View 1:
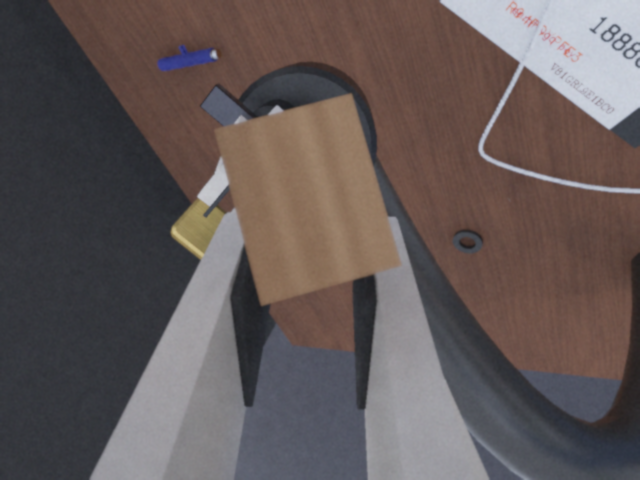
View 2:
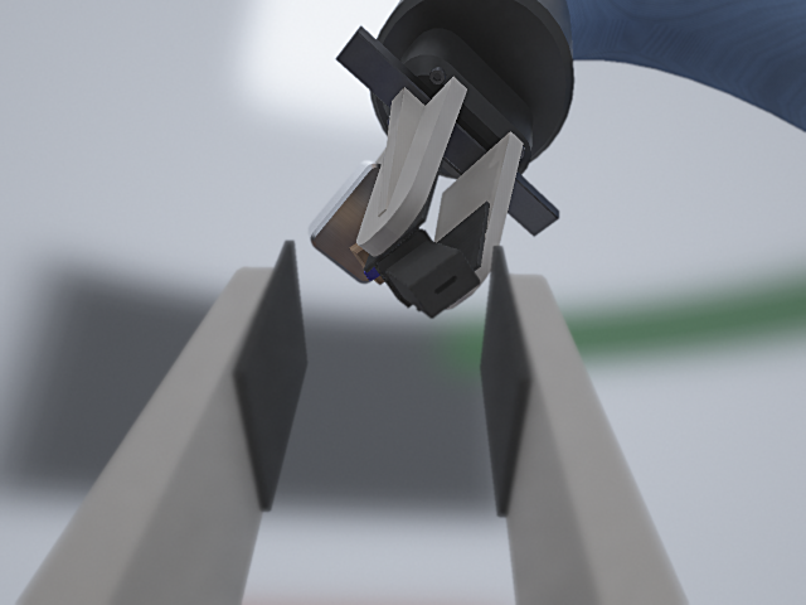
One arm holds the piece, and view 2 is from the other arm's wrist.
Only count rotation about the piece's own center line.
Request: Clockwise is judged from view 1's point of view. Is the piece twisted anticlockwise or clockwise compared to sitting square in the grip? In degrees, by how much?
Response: anticlockwise, 17°
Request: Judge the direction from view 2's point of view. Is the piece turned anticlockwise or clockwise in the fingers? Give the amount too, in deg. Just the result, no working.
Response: clockwise, 17°
